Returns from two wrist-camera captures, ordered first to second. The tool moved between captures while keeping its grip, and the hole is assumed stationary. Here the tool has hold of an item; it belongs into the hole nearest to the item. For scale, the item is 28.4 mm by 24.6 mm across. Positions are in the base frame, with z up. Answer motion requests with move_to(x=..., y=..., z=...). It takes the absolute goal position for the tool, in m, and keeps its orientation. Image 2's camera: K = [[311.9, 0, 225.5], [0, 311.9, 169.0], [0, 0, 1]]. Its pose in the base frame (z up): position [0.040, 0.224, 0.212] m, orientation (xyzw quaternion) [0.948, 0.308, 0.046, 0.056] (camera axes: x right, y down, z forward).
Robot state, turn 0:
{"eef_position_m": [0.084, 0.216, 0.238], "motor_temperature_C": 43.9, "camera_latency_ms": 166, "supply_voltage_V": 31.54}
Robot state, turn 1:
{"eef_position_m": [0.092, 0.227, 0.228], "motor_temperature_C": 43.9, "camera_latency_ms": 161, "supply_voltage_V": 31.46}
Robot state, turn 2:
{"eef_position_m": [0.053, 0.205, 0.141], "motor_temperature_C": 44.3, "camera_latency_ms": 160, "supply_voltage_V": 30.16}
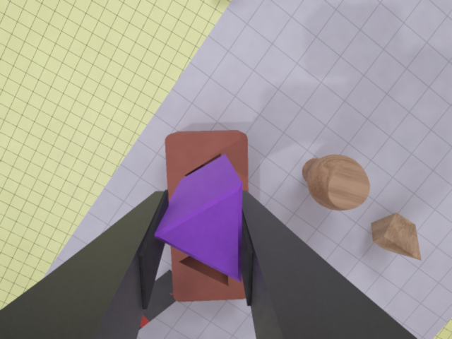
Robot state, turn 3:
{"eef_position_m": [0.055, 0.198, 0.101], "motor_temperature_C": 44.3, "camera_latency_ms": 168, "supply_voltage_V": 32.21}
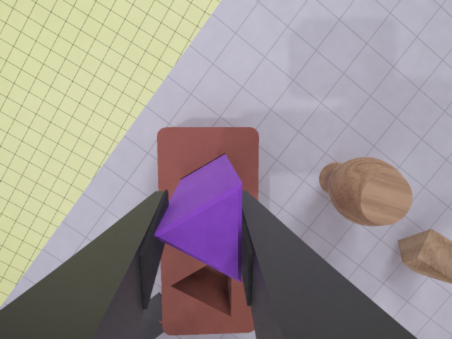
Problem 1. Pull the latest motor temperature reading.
44.3 C
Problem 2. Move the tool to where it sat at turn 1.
move_to(x=0.092, y=0.227, z=0.228)
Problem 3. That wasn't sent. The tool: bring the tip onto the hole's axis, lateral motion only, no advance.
move_to(x=0.055, y=0.198, z=0.101)
